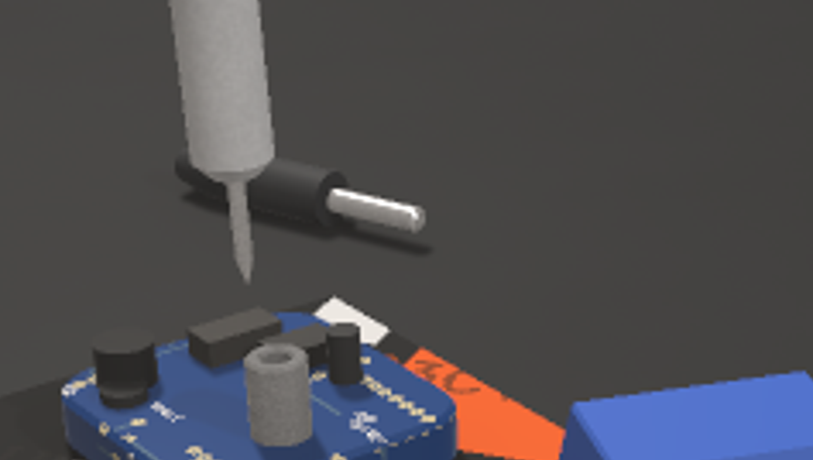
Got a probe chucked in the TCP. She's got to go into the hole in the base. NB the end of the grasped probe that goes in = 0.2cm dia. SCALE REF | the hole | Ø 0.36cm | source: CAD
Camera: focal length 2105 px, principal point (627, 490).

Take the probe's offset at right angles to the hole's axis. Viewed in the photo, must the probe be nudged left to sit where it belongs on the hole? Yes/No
No
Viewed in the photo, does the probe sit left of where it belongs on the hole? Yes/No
Yes
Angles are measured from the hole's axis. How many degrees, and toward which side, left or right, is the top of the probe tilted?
1.5 degrees, left
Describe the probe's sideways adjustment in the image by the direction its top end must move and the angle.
Right, 1.5°
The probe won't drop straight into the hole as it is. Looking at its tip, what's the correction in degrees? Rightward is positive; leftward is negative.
-1.5°
